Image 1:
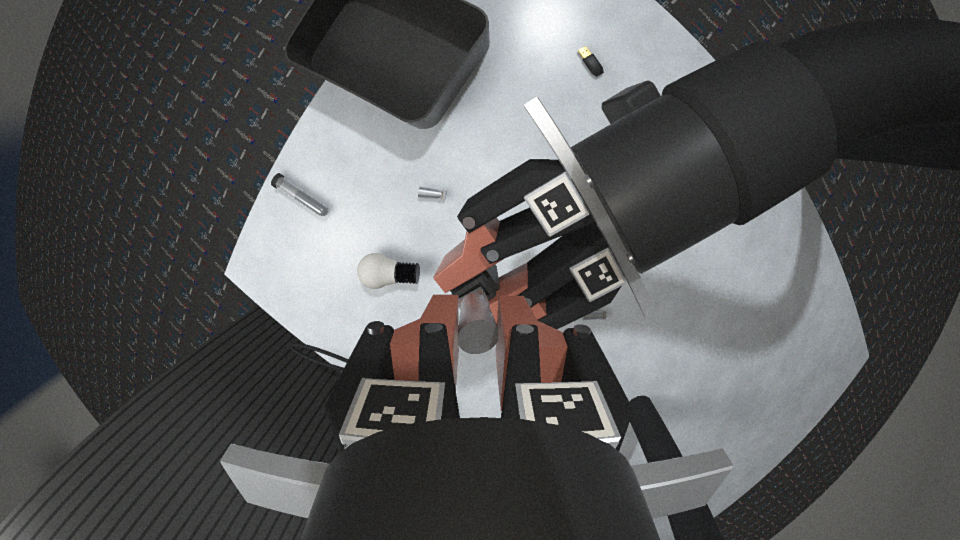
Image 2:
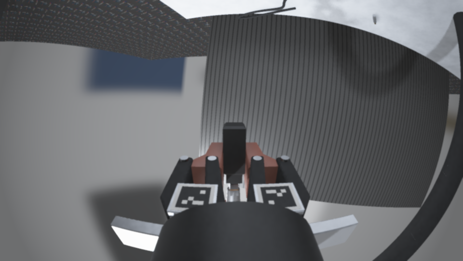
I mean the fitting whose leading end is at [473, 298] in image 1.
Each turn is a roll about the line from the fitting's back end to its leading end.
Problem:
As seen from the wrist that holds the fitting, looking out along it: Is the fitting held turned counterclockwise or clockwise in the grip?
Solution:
counterclockwise
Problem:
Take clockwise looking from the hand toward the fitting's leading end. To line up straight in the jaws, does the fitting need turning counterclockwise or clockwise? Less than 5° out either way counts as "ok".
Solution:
clockwise
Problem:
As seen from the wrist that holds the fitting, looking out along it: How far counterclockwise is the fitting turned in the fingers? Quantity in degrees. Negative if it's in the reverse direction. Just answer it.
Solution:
31
